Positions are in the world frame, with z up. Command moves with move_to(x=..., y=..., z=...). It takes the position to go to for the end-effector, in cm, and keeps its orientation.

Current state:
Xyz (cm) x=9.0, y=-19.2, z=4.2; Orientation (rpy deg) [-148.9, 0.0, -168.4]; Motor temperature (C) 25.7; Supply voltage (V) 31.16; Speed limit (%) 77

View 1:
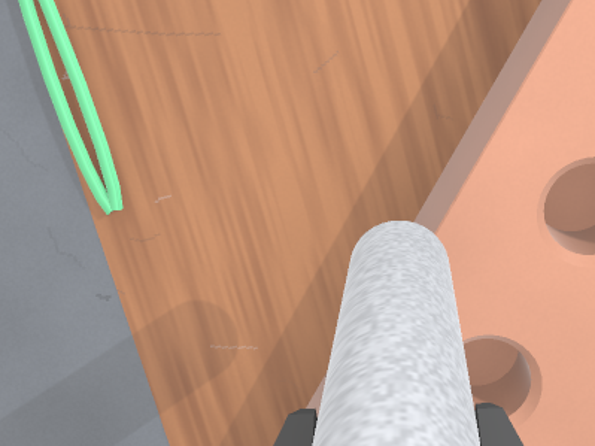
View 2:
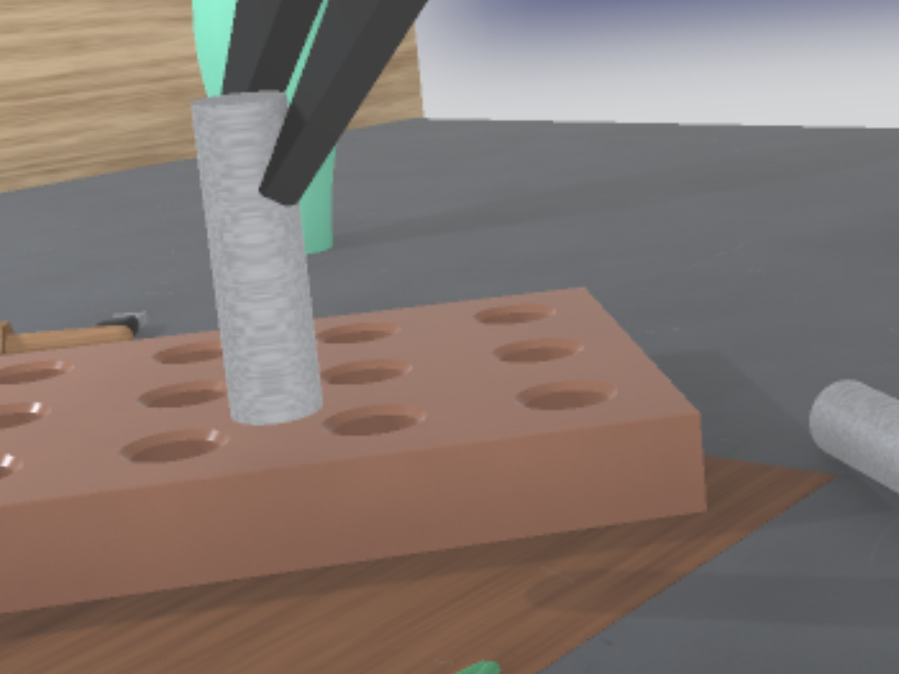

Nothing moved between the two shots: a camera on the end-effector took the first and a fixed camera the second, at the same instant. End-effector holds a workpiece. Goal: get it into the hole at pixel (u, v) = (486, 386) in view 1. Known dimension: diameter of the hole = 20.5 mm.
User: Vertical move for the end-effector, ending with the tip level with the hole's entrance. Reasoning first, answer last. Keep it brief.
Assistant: Now at x=9.0, y=-19.2, z=4.2
Move by x=0.0, y=0.0, z=-1.5
x: 9.0 + 0.0 = 9.0
y: -19.2 + 0.0 = -19.2
z: 4.2 - 1.5 = 2.7
Answer: move_to(x=9.0, y=-19.2, z=2.7)
